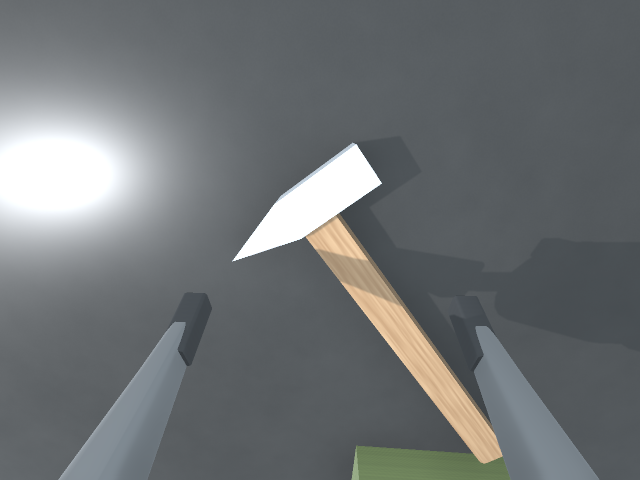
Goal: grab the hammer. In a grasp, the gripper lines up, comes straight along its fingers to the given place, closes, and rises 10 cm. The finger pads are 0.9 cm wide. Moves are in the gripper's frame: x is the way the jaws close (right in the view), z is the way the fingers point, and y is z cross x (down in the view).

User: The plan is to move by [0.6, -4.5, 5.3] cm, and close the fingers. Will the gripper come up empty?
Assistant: Yes

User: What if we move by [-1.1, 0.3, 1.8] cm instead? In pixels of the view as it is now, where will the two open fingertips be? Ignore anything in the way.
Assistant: [199, 276] and [413, 278]

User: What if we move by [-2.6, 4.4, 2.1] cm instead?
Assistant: [196, 319] and [374, 322]

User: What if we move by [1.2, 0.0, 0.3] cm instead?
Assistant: [238, 295] and [474, 297]

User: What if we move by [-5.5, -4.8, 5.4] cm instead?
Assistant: [108, 149] and [325, 148]
